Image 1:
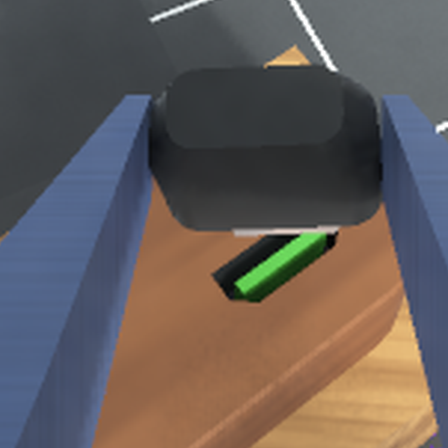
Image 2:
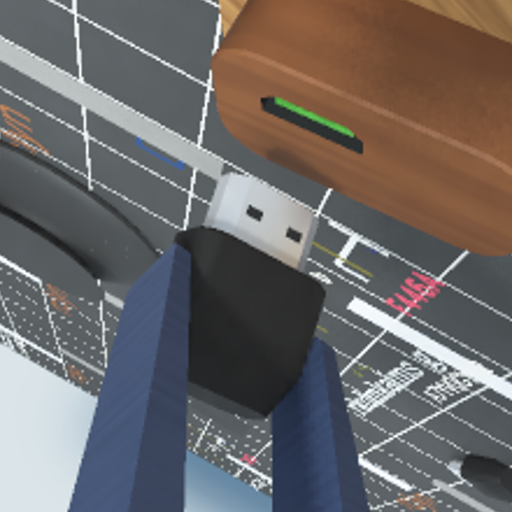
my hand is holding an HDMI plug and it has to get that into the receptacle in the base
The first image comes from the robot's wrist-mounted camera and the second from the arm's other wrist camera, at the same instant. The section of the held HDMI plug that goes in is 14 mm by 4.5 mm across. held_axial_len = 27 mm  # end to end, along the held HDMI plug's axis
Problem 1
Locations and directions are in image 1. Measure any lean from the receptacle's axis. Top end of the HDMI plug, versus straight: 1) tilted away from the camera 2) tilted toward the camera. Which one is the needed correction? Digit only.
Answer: 1
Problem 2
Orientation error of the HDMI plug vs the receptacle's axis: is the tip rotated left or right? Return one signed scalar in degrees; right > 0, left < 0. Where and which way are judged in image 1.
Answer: 8
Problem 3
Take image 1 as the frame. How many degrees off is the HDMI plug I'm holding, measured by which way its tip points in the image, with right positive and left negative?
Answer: 8°
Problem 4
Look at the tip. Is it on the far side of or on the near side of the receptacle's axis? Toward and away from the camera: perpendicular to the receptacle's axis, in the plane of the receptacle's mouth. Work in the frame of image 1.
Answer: Near side
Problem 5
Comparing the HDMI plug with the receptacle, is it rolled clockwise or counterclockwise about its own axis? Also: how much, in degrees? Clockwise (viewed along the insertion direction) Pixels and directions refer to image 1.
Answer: Clockwise, 37°
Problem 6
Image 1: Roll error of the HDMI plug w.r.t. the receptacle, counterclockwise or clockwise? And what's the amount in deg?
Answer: Clockwise, 37°
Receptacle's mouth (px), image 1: (282, 253)
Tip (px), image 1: (285, 211)
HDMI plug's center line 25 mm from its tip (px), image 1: (256, 114)
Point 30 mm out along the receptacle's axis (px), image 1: (304, 116)
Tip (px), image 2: (274, 196)
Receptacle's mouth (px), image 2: (311, 122)
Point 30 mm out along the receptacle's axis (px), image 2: (197, 318)
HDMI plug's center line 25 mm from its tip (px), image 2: (213, 382)
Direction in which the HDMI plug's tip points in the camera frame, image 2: [0.30, -0.90, 0.30]
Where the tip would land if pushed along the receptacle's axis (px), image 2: (316, 124)
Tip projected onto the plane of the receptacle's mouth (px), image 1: (277, 259)
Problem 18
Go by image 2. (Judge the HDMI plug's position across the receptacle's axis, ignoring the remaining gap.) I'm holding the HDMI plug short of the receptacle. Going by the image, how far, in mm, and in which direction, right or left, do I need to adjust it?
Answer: 0.7 mm, left
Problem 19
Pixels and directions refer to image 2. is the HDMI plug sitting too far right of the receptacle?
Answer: yes
